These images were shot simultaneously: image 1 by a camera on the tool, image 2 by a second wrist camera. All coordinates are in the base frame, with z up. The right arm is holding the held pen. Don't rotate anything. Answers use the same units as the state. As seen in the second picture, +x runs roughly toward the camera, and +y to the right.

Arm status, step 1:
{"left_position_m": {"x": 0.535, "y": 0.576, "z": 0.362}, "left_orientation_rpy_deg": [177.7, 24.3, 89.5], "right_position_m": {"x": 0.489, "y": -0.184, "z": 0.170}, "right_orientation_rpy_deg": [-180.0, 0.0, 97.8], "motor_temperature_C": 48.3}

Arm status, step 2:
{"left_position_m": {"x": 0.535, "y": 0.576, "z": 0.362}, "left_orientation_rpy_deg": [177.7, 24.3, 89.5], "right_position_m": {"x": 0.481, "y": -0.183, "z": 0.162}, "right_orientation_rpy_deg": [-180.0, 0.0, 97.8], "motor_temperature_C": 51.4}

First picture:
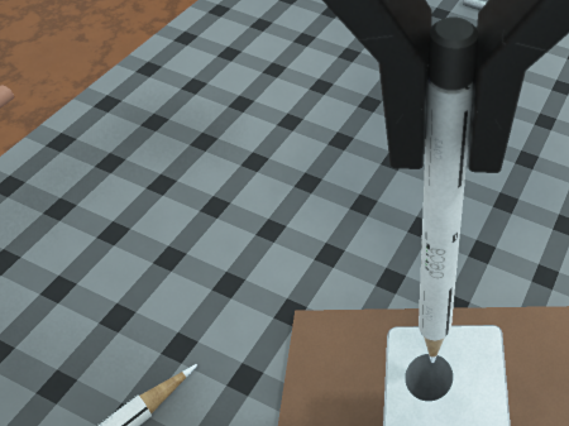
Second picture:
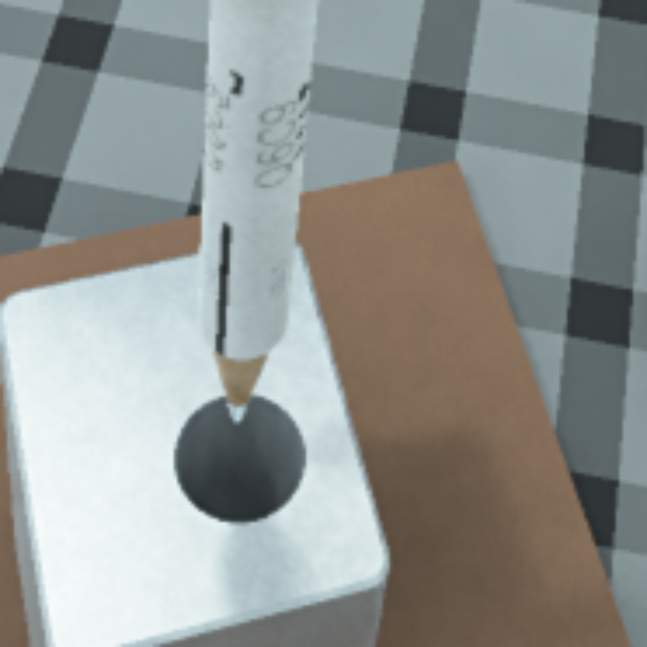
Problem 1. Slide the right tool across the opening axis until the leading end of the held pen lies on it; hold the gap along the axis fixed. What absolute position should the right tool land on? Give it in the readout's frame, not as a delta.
{"x": 0.481, "y": -0.182, "z": 0.162}
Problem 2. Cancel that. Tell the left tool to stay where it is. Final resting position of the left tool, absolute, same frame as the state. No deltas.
{"x": 0.535, "y": 0.576, "z": 0.362}
